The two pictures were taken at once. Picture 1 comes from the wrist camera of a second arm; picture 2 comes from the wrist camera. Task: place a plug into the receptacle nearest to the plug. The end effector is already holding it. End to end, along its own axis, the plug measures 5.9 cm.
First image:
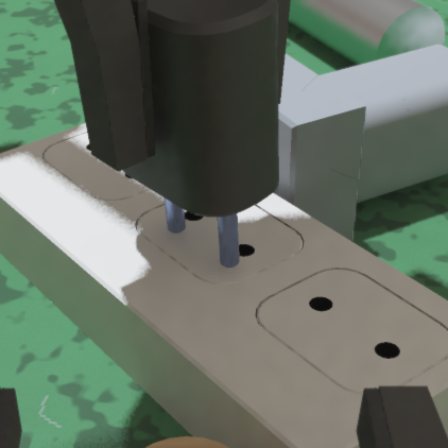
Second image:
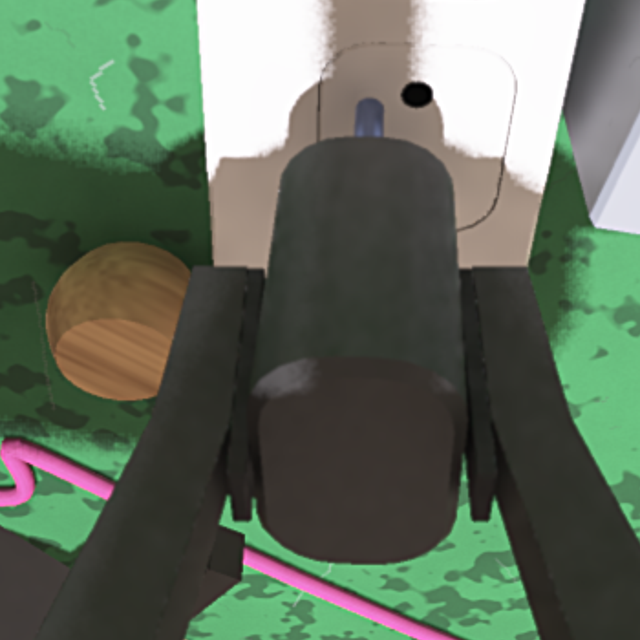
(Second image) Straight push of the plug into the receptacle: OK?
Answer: No. Tilt the plug's rear end 2° right, pivoting on its tip. Roll it 2° clockwise, as seen from its rear end. Shift the plug 7 mm right and 2 mm towards the camera. Then push it straight in.
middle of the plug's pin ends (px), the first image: [202, 245]
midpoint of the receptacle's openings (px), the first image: [218, 232]
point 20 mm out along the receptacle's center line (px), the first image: [217, 156]
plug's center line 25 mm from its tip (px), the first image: [195, 149]
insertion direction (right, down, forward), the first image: [0.03, 0.78, 0.63]
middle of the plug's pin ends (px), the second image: [369, 157]
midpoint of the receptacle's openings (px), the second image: [412, 144]
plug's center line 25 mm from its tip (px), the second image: [364, 268]
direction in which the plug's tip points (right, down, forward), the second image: [0.04, -0.64, 0.77]
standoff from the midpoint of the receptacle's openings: 0 mm
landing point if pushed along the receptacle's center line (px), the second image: [369, 156]
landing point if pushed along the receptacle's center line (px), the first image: [202, 247]
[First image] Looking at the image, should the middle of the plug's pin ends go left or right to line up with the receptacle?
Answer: right
